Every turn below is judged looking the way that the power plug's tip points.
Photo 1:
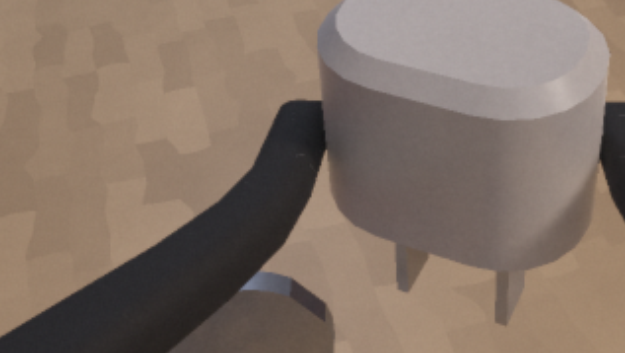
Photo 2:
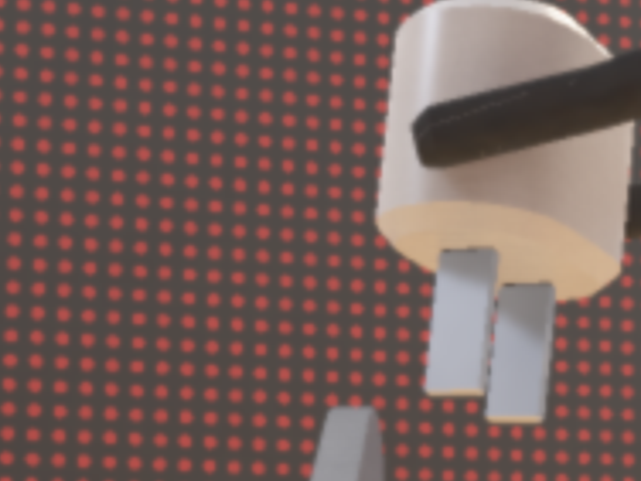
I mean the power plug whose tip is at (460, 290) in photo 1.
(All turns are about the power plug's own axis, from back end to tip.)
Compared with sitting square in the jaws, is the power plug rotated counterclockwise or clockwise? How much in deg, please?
22° clockwise
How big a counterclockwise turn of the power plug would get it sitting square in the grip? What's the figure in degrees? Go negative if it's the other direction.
+22
